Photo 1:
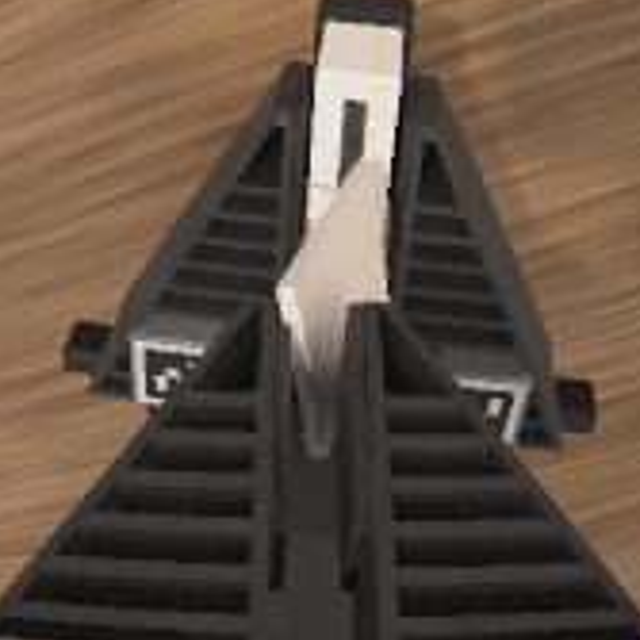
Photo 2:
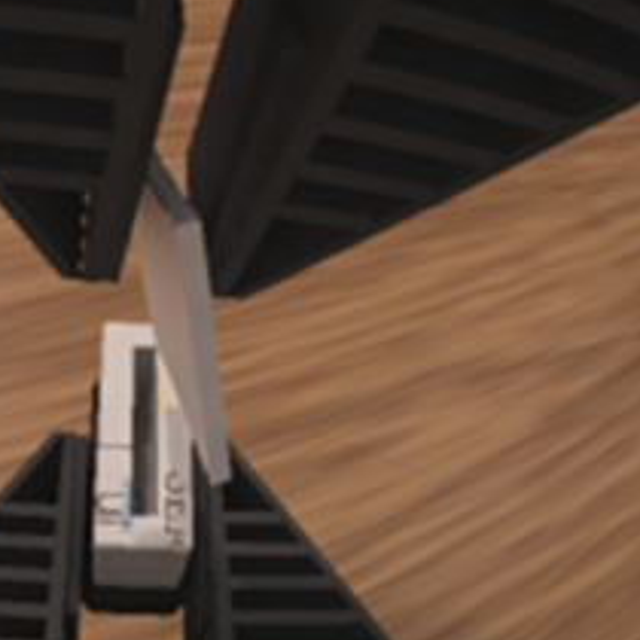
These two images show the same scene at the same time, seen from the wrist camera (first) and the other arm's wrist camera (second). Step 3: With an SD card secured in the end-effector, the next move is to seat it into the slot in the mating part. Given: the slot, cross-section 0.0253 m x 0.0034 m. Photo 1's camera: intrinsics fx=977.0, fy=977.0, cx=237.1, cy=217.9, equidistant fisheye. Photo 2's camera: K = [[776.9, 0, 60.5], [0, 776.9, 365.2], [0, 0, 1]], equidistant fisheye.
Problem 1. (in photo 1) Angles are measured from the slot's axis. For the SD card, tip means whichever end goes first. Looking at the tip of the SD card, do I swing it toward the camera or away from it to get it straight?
Toward
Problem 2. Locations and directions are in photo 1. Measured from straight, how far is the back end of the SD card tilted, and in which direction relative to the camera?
11°, toward the camera
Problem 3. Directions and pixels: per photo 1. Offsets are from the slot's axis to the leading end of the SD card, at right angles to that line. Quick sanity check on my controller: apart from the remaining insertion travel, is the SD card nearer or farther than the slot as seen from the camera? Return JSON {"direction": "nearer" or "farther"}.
{"direction": "farther"}
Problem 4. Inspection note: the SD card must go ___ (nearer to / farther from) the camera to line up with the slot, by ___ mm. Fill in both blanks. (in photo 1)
Nearer to, 3.4 mm
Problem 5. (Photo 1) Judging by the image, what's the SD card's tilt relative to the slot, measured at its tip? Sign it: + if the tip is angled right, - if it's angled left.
12°
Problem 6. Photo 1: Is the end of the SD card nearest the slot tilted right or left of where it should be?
right
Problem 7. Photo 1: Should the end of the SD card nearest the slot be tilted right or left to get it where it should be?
left
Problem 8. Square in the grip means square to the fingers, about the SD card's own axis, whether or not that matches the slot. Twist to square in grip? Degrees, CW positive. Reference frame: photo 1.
+12°
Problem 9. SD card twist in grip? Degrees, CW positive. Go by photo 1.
-12°
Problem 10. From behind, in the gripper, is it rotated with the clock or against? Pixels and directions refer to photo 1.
against
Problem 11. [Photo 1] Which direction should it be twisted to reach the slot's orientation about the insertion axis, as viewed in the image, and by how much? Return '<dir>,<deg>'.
clockwise,14
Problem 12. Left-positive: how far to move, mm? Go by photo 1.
4.5 mm
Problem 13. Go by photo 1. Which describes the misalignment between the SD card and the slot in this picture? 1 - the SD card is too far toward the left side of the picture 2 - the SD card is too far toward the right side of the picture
2
